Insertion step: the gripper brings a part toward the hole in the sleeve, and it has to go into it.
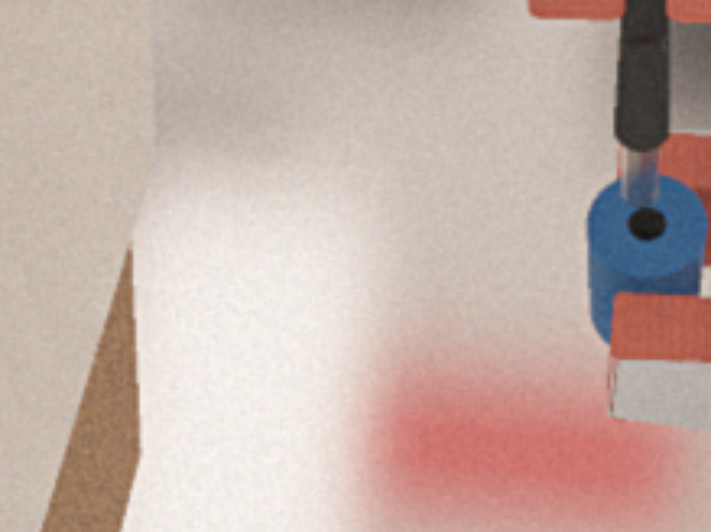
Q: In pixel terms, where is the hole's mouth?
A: (647, 224)
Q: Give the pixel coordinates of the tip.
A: (640, 193)
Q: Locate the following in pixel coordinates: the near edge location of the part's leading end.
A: (639, 208)
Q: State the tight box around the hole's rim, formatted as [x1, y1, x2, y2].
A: [627, 207, 666, 241]
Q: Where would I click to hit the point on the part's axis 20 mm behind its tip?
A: (642, 100)
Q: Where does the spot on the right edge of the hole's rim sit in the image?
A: (667, 224)
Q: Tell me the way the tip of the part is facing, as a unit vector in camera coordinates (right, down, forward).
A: [0.01, 0.40, 0.92]
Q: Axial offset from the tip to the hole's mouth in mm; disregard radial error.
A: 6.1 mm
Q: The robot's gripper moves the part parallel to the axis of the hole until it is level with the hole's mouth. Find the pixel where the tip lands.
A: (639, 217)
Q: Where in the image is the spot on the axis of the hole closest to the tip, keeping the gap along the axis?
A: (647, 199)
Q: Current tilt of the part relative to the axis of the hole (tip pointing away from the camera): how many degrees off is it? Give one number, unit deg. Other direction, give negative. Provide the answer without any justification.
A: -1
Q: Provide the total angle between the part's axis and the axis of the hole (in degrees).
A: 1
